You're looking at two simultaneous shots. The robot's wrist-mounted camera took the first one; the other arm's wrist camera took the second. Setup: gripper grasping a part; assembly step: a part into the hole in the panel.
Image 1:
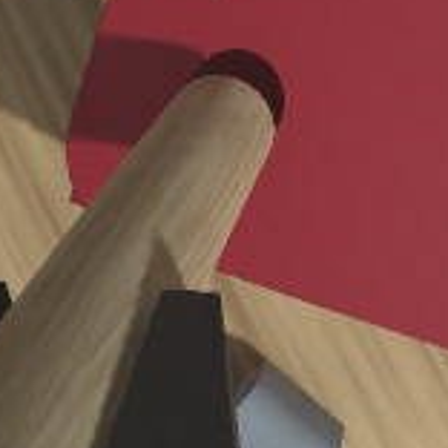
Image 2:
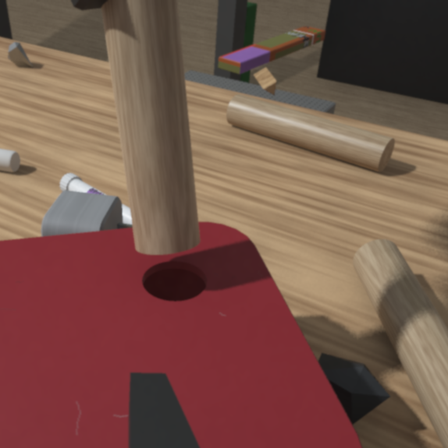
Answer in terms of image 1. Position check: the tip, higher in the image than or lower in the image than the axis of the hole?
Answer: lower
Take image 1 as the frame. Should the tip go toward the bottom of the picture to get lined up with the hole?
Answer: no
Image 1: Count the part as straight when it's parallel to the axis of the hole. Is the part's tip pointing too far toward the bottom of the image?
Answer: No
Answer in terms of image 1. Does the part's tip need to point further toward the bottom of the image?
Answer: Yes
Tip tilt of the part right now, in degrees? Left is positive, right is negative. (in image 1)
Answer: -3°
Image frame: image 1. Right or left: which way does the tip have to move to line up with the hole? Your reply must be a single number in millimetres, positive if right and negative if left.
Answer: +0.1
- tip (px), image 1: (220, 127)
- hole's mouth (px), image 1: (232, 101)
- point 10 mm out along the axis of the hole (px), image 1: (221, 101)
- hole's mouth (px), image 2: (174, 280)
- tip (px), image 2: (167, 244)
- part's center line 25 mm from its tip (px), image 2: (157, 153)
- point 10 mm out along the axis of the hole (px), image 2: (175, 251)
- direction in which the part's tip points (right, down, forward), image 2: [0.12, 0.91, 0.39]
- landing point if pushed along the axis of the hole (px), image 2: (167, 272)
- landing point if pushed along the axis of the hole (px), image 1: (232, 125)
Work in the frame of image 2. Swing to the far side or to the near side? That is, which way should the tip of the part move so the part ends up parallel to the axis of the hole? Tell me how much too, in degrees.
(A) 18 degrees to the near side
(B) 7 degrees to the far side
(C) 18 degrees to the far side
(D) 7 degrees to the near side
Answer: C
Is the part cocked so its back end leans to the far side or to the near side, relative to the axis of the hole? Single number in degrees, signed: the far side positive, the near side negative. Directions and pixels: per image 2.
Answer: +18
